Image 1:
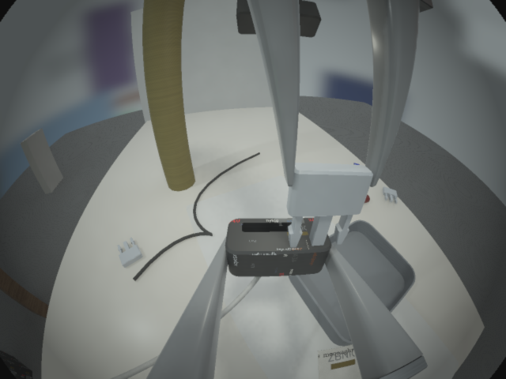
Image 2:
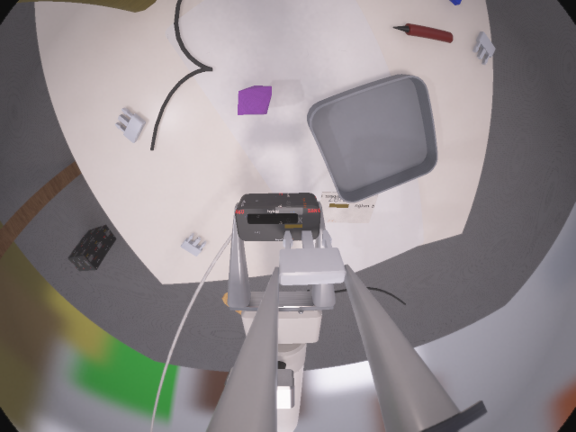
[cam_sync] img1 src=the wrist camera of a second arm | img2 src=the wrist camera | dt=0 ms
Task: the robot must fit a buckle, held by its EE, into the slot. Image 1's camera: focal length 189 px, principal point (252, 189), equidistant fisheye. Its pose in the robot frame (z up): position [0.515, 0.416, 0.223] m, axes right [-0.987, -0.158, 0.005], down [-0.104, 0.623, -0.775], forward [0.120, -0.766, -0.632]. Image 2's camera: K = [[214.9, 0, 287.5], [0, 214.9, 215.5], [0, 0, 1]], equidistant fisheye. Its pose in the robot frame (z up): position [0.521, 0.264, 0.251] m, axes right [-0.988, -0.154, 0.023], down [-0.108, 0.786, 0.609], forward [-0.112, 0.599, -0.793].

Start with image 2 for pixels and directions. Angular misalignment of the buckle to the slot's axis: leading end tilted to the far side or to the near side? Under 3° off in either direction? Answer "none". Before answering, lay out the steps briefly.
Leading end at (306, 234)
30 mm back along its center line: (310, 264)
If it were straight, that would be at (310, 264)
The difference has a component of 0.0 px to the near side
At about 1.31 px/mm, that's 0.0 / 1.31 = 0.0 mm
Its tail end leans asin(0.0 / 30) = 0° that way
Answer: none
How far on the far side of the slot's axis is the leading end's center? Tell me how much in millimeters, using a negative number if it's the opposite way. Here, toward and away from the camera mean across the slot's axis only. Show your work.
Image 2: leading end at (306, 234), slot at (272, 218)
Image 1: leading end at (316, 241), slot at (271, 227)
Let g be the gap along the axis, d the offset away from image 2's camera, and s the offset to the right in image 2
s ≈ 21.8 mm
In image 2 it looks 8.4 mm out along the axis: 0.5 g + 0.85 d - 0.14 s = 8.4
In image 1 it looks -6.2 mm out along the axis: 0.74 g - 0.66 d + 0.11 s = -6.2
Solving: g = 0.3 mm, d = 13.3 mm
Answer: 13.3
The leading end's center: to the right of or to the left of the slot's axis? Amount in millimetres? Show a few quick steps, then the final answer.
Leading end at (306, 234), slot at (272, 218)
Gap along the axis ≈ 0.1 mm
Pushed straight in, it lands at (306, 234)
Its miss has a component of 33.2 px right
Scale that way ≈ 1.53 px/mm
Offset = 33.2 / 1.53 = 21.7 mm
Answer: 21.7 mm right
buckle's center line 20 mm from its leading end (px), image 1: (324, 211)
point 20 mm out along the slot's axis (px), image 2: (270, 236)
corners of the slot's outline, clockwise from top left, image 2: (246, 213), (298, 213), (297, 223), (247, 224)
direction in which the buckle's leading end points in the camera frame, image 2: [-0.02, -0.49, 0.87]
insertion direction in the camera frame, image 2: [-0.02, -0.49, 0.87]
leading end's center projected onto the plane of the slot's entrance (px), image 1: (315, 241)
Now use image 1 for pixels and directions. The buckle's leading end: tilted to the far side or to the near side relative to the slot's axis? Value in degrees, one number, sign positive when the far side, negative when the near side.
0
